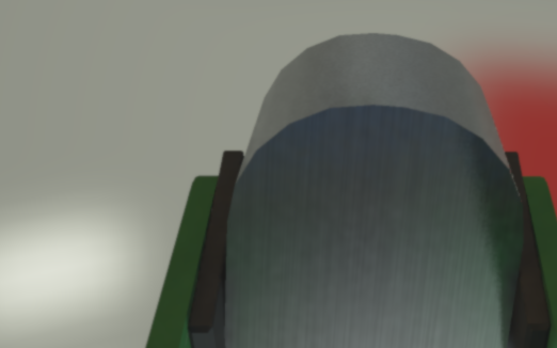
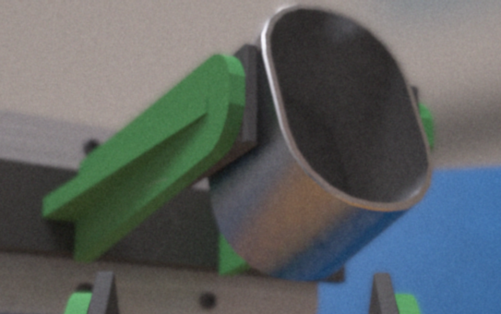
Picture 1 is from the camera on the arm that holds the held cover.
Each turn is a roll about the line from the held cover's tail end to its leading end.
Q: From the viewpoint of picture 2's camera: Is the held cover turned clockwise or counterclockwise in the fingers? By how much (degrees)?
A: Counterclockwise, 4°
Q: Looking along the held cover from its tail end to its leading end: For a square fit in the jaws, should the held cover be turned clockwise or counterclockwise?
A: Counterclockwise
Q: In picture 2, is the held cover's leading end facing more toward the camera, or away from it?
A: Toward
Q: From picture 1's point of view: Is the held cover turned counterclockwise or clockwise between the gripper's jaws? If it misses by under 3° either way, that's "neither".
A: Clockwise
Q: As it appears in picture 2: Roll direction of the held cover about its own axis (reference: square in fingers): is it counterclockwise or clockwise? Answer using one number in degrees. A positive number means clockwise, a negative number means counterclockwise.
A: -4
